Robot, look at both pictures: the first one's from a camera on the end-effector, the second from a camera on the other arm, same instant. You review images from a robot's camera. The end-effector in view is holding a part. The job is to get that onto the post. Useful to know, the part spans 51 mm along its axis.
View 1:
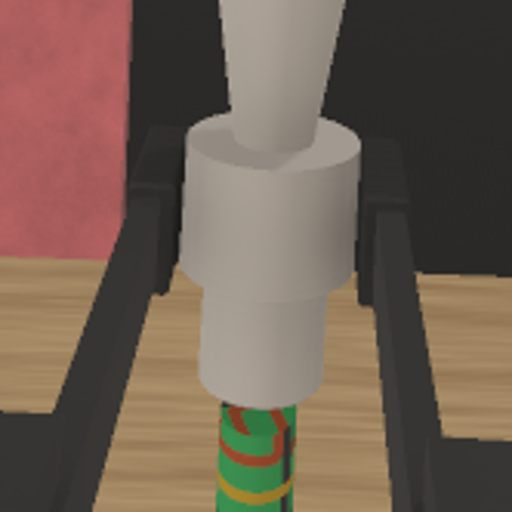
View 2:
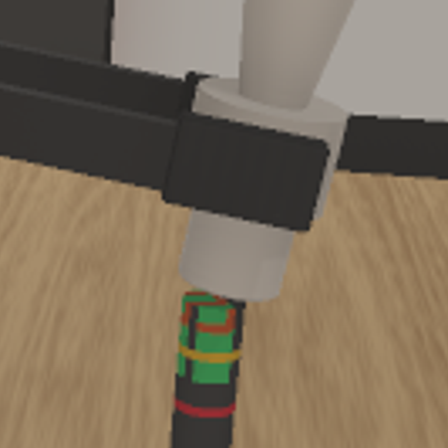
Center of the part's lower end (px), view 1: (260, 376)
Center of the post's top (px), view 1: (258, 409)
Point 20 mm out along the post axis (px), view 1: (265, 254)
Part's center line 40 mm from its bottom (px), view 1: (278, 54)
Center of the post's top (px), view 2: (214, 299)
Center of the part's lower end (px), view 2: (228, 282)
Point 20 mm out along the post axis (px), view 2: (225, 174)
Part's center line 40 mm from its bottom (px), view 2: (289, 29)
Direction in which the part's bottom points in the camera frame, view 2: [-0.17, 0.93, 0.32]
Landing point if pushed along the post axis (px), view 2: (226, 300)
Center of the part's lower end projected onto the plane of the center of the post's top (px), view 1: (259, 399)

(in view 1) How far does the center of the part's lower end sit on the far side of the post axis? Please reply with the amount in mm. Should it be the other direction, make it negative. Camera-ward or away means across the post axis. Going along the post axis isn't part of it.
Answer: 1.9

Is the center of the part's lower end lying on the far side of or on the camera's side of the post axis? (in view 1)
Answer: Far side

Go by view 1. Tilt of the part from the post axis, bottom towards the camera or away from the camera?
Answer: Towards

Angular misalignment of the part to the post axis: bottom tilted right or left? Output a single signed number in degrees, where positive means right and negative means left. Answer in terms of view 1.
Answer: -1

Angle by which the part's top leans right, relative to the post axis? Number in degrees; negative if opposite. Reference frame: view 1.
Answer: 1

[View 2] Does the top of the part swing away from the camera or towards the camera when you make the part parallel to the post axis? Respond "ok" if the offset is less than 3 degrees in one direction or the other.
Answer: ok
